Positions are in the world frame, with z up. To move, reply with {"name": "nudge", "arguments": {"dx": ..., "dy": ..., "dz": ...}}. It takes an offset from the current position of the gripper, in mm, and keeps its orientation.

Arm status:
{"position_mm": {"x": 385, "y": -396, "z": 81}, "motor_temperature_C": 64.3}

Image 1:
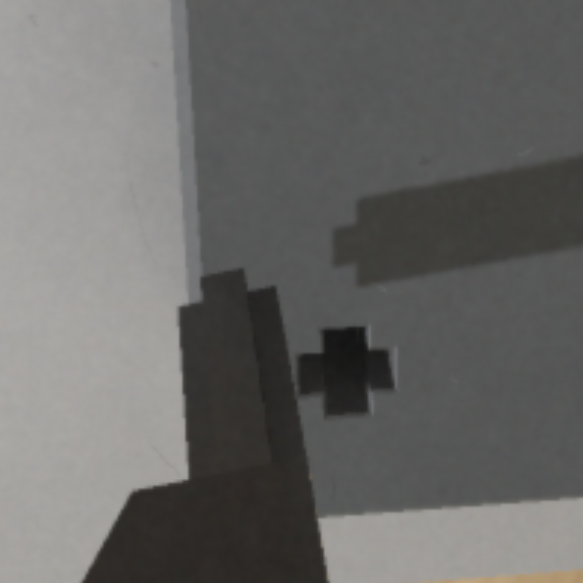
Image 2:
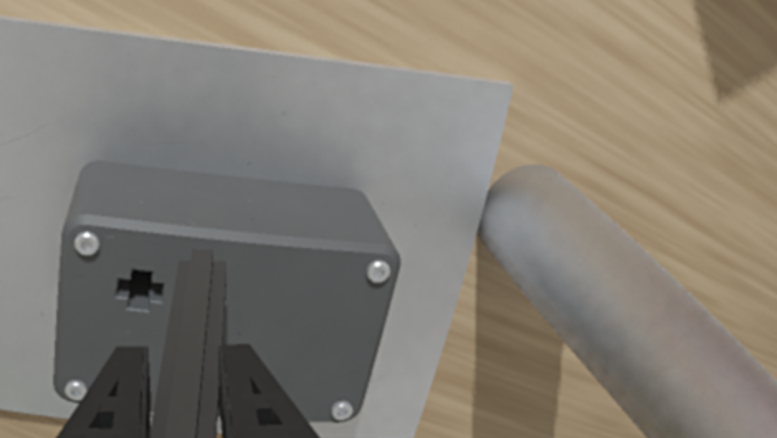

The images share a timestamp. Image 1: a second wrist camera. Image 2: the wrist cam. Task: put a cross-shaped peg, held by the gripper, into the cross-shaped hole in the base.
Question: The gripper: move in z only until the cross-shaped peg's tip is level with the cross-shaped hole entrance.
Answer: {"name": "nudge", "arguments": {"dx": 0, "dy": 0, "dz": -8}}
